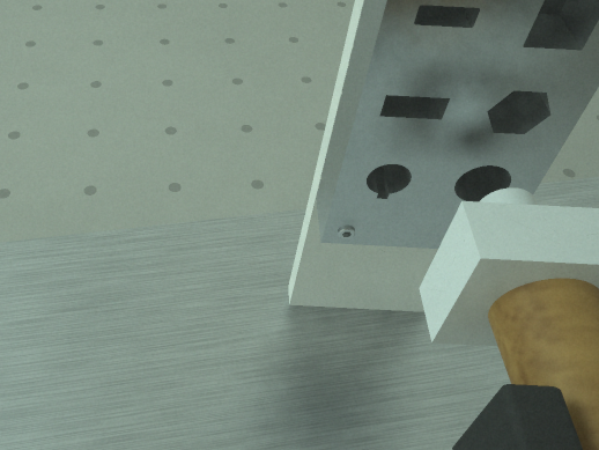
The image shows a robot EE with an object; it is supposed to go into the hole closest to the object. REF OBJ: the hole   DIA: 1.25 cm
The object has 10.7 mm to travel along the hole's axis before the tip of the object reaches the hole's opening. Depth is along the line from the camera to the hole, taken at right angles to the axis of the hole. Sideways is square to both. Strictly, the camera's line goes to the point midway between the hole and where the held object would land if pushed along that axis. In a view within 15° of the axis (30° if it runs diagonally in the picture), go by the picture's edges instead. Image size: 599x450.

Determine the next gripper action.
Shift the object 2.7 mm left and 4.0 mm to the far side. Then slide it straight in.
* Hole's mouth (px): [482, 184]
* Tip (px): [504, 206]
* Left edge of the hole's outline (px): [455, 192]
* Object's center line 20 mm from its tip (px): [534, 284]
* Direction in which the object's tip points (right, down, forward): [0.03, -0.71, 0.70]
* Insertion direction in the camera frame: [0.03, -0.71, 0.70]
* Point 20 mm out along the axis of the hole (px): [508, 254]
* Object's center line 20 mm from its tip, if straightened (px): [534, 284]
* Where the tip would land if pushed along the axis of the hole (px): [490, 170]
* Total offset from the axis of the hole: 4.8 mm
